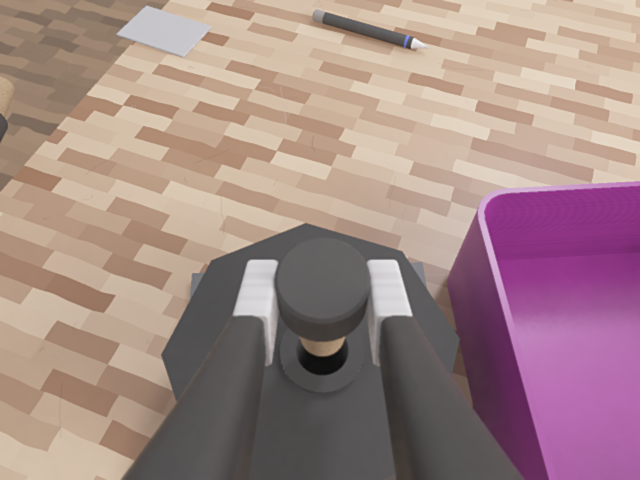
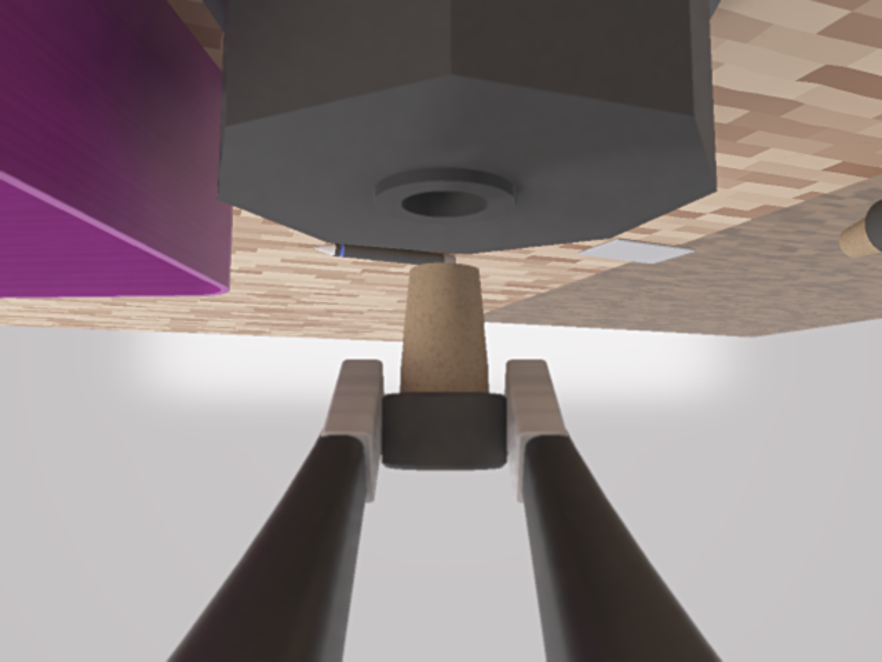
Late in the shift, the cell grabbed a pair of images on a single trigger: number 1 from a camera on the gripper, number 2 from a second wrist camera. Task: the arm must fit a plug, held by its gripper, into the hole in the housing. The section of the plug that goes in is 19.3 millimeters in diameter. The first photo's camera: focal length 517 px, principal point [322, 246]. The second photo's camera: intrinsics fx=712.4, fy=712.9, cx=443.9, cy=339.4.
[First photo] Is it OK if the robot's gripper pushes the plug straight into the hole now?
Yes. It's lined up and straight, so guide it straight in.
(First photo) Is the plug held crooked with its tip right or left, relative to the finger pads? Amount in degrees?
Left, 0.1 degrees
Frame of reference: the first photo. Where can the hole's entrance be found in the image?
[322, 349]
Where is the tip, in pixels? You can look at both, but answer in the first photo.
[322, 334]
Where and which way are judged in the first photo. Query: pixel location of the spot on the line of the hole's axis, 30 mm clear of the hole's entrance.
[322, 317]
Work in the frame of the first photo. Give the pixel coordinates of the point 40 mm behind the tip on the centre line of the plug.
[322, 281]
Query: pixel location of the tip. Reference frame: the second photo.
[444, 270]
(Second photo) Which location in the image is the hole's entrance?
[444, 204]
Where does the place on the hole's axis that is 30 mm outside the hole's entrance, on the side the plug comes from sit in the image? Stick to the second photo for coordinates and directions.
[444, 338]
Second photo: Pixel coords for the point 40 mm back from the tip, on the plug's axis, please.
[444, 453]
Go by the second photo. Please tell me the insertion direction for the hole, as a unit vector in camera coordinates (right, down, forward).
[0.00, -0.99, 0.12]
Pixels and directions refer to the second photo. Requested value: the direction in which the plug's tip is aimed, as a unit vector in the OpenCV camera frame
[0.00, -0.99, 0.11]
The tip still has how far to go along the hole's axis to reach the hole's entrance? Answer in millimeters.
15 mm
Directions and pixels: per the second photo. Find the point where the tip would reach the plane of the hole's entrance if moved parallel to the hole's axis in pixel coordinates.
[444, 204]
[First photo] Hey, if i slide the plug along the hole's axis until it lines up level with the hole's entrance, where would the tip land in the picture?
[322, 349]
